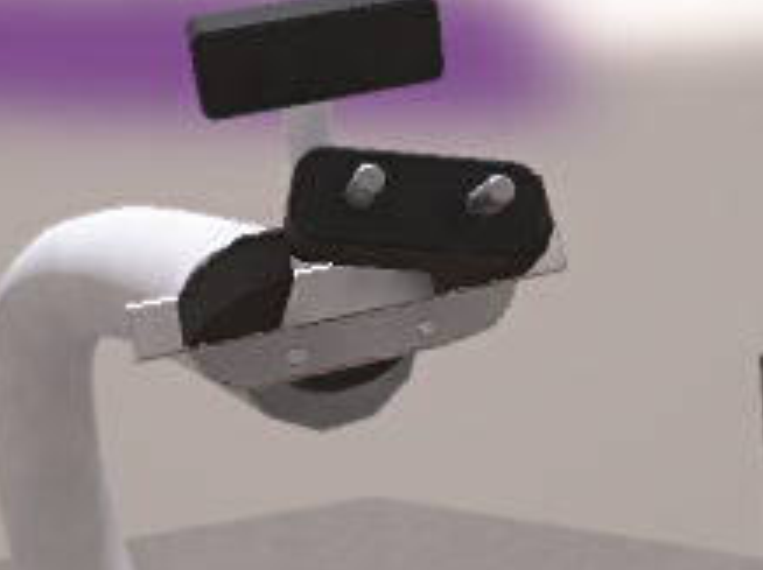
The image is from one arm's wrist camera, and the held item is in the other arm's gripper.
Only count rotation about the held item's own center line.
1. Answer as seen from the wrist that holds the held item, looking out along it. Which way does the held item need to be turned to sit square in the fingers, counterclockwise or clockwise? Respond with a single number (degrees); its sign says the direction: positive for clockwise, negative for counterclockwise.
16.0
